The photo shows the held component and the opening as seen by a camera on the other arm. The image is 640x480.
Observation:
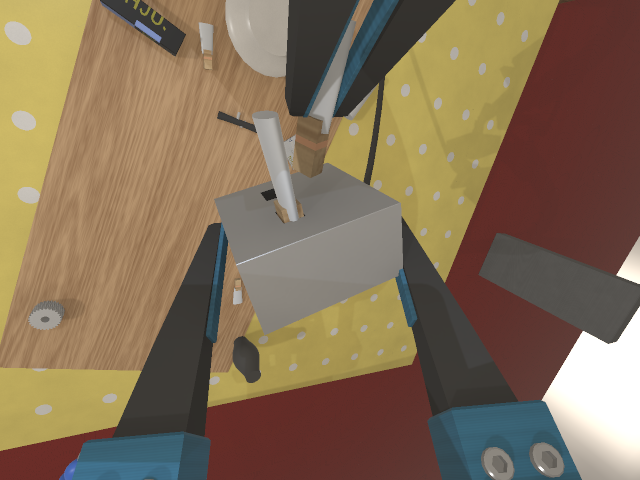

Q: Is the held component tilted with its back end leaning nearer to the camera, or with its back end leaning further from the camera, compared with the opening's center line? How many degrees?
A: nearer, 11 degrees

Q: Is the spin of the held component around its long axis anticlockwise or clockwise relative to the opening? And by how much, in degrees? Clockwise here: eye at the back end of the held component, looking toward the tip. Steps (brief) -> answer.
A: Across its tip, its midline runs from (297, 165) to (316, 175)
Matched to the opening, that would run from (302, 165) to (311, 177)
So it's rolled about 28° anticlockwise
Final answer: anticlockwise, 28 degrees

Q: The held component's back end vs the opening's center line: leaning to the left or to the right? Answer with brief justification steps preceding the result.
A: Tip at (306, 170)
10 mm back along its center line: (312, 134)
If it were straight, that would be at (299, 133)
The difference has a component of 12.0 px to the right
At about 3.96 px/mm, that's 12.0 / 3.96 = 3.0 mm
Its back end leans asin(3.0 / 10) = 17° that way, so its tip points to the left
Final answer: right

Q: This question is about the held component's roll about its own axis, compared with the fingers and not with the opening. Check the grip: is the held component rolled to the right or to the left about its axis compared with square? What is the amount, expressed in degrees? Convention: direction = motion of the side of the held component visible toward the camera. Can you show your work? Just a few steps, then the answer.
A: Across its tip, its midline runs from (297, 165) to (316, 175)
Square in the fingers, that would run from (302, 165) to (311, 177)
So it's rolled about 28° to the right
Final answer: right, 28 degrees
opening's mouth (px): (272, 193)
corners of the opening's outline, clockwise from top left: (260, 192), (278, 186), (285, 194), (266, 201)
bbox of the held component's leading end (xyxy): [291, 163, 321, 178]
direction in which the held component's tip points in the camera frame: [-0.15, 0.75, 0.64]
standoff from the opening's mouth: 4.4 mm
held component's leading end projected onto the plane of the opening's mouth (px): (309, 185)
